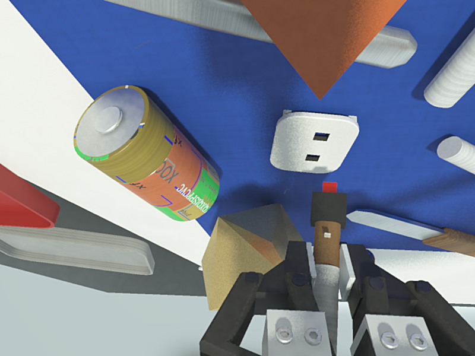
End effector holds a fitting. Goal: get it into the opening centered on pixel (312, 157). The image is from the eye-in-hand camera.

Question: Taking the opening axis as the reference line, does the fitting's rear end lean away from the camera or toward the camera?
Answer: toward

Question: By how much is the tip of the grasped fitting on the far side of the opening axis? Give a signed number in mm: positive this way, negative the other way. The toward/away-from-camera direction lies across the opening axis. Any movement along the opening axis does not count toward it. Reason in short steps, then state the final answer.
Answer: Tip at x=329, y=185, opening at x=312, y=157
Gap along the axis ≈ 15.8 mm
Pushed straight in, it lands at x=329, y=152
Its miss has a component of 5.4 px toward the camera
Scale that way ≈ 1.14 px/mm
Offset = 5.4 / 1.14 = 4.7 mm
So: -4.7

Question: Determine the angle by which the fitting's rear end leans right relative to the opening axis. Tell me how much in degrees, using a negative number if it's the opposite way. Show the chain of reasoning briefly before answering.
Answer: Tip at x=329, y=185
50 mm back along its center line: x=323, y=311
If it were straight, that would be at x=331, y=312
The difference has a component of 8.3 px left
At about 2.94 px/mm, that's 8.3 / 2.94 = 2.8 mm
Its rear end leans asin(2.8 / 50) = 3° that way, so its tip points right
So: -3
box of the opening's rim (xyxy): [304, 154, 320, 161]
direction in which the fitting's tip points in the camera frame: [0.16, -0.88, 0.45]
